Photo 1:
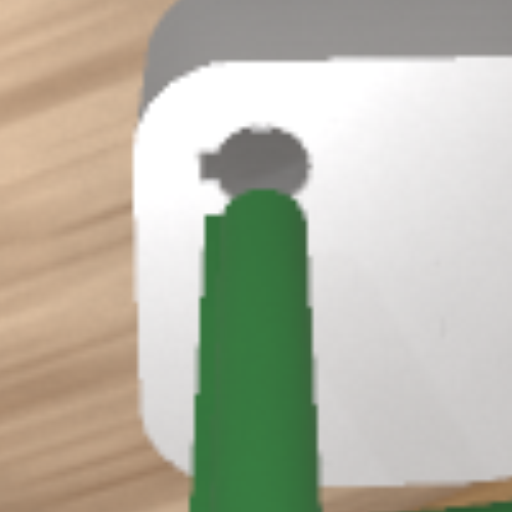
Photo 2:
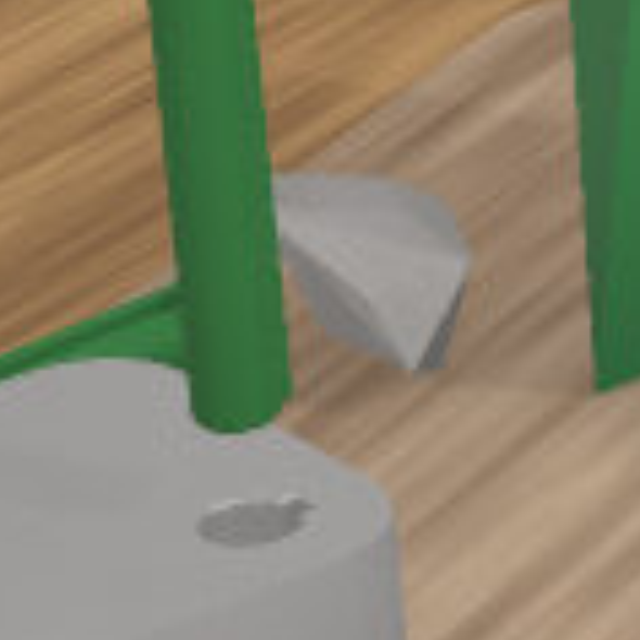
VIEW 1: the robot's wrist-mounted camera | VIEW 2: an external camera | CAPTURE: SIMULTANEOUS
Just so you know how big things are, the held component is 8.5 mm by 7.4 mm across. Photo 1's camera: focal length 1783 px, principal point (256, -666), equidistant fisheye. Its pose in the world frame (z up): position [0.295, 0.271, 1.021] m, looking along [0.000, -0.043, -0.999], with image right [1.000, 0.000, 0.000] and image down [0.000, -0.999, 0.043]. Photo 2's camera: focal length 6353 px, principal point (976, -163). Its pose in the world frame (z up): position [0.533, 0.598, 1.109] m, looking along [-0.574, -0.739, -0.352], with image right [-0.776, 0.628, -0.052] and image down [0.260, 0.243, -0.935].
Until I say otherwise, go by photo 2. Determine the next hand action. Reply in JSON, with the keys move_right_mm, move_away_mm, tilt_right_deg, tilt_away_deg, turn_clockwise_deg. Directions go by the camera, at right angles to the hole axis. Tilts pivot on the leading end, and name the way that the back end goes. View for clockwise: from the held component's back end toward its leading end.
{"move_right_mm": 0.2, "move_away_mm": -0.1, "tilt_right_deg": 0, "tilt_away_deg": 0, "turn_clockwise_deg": 0}
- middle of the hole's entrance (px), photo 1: (261, 167)
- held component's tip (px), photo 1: (263, 222)
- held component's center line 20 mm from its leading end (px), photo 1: (264, 353)
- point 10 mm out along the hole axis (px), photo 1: (261, 223)
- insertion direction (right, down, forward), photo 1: [0.00, -0.04, 1.00]
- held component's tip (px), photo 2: (237, 416)
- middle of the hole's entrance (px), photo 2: (250, 521)
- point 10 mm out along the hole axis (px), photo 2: (239, 411)
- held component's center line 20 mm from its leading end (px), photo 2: (214, 191)
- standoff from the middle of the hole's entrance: 9.5 mm
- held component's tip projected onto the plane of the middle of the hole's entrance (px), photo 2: (248, 521)
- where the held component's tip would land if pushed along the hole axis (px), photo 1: (262, 169)
